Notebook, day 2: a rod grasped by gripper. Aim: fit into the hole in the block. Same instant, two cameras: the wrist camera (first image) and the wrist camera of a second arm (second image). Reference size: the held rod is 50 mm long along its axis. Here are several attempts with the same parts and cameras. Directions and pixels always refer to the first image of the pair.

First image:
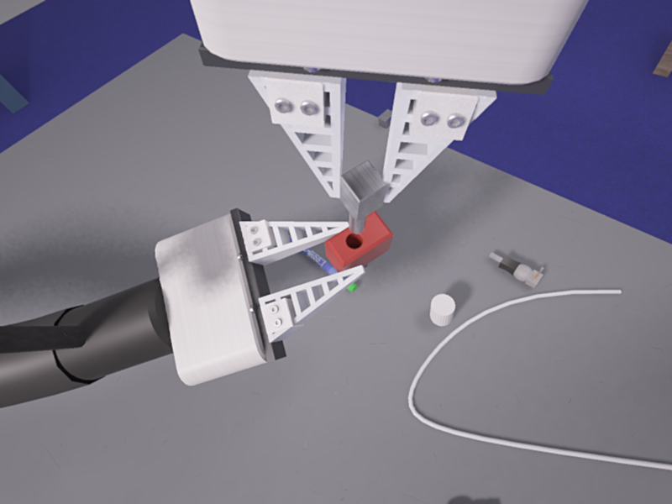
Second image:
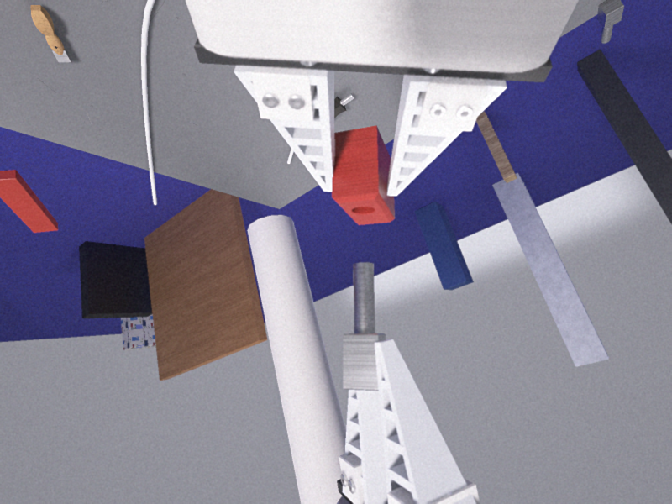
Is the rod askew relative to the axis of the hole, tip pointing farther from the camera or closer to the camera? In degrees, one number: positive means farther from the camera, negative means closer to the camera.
-0.7

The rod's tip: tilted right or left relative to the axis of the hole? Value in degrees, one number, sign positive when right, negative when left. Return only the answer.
-1.0

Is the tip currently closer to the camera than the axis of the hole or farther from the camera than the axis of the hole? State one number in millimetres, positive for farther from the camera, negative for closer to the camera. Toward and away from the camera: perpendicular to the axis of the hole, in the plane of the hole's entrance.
-0.1

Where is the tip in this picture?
x=357, y=226

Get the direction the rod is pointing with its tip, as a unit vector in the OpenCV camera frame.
[-0.02, 0.34, 0.94]

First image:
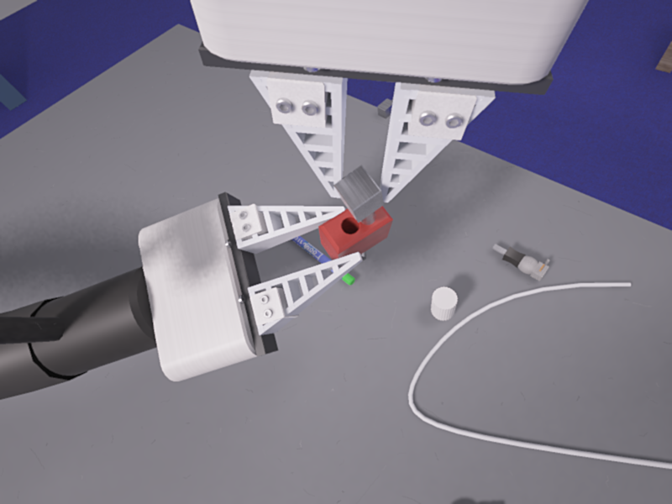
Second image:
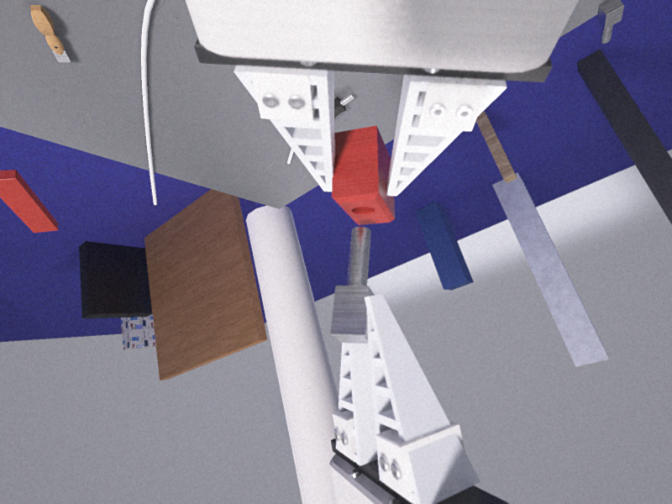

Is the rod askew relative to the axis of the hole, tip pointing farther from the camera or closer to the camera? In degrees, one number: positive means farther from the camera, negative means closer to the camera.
9.5

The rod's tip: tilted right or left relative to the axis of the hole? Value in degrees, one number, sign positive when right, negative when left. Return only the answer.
7.8

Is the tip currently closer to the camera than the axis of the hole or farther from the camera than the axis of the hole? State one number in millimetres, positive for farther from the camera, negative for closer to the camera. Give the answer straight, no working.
3.2

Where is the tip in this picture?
x=367, y=217

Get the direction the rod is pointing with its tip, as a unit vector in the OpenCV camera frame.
[0.15, 0.18, 0.97]

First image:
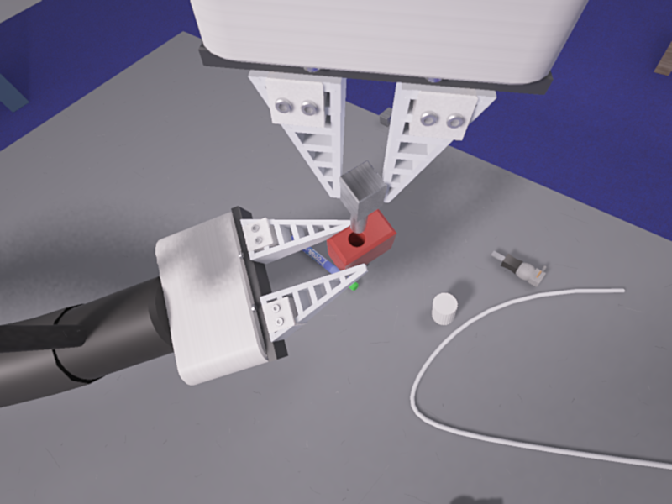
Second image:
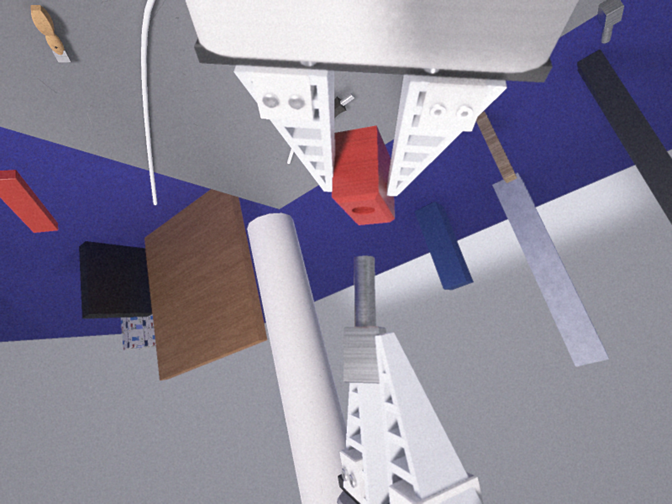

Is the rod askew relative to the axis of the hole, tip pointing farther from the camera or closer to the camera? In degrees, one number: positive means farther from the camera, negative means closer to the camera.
0.0

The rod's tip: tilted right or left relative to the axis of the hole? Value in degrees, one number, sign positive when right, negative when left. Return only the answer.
0.0

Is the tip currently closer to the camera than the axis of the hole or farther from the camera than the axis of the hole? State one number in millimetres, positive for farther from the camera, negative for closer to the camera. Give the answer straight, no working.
0.0

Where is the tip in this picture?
x=358, y=225

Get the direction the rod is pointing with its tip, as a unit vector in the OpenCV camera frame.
[0.00, 0.33, 0.95]

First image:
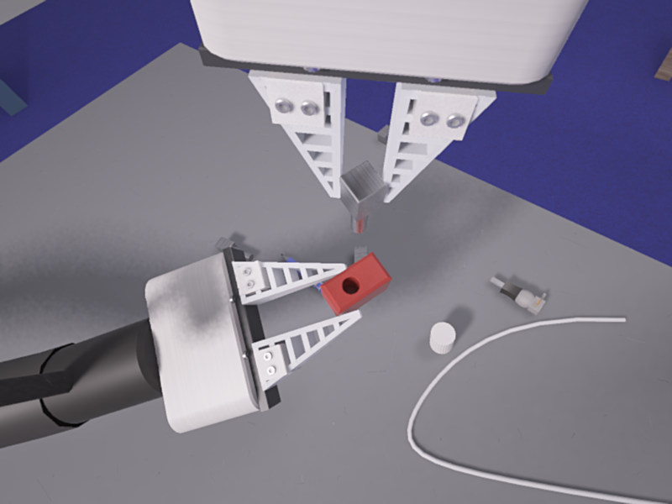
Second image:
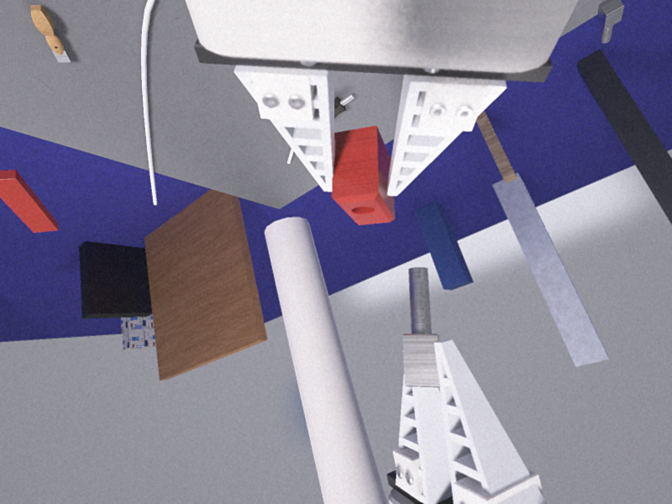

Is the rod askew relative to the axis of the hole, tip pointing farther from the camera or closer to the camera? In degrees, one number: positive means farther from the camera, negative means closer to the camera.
0.0

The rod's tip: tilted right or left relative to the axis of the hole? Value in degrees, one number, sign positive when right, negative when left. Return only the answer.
0.0

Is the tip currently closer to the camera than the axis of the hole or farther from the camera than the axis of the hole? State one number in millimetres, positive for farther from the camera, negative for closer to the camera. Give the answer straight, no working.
27.3

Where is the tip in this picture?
x=358, y=225

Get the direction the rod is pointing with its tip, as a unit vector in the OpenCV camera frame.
[0.00, 0.33, 0.95]

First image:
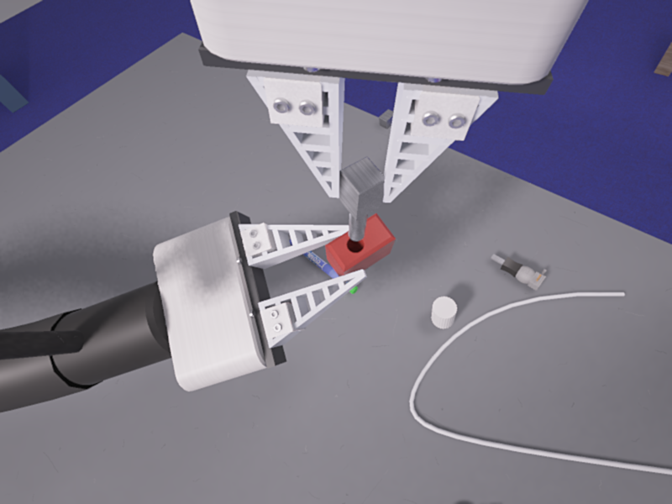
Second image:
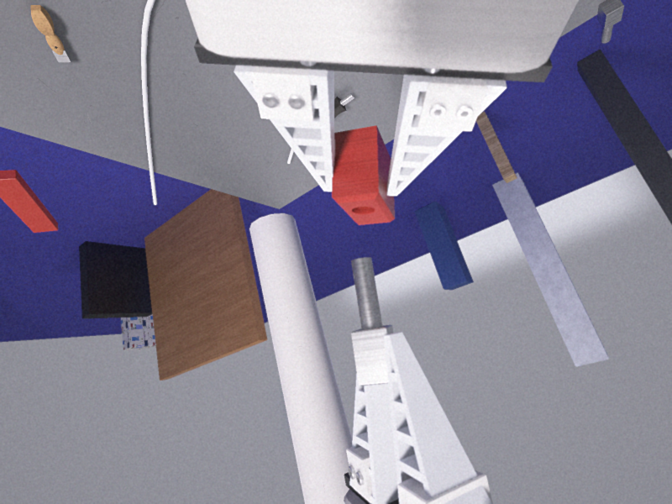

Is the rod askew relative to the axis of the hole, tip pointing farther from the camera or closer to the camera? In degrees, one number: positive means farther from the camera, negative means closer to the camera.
-9.0

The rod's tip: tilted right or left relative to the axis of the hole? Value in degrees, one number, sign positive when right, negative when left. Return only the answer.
-0.2

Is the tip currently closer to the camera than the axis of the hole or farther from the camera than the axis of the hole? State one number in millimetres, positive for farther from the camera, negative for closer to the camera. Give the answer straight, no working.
-1.4

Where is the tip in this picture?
x=356, y=233

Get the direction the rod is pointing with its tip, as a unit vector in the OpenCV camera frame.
[-0.02, 0.47, 0.88]
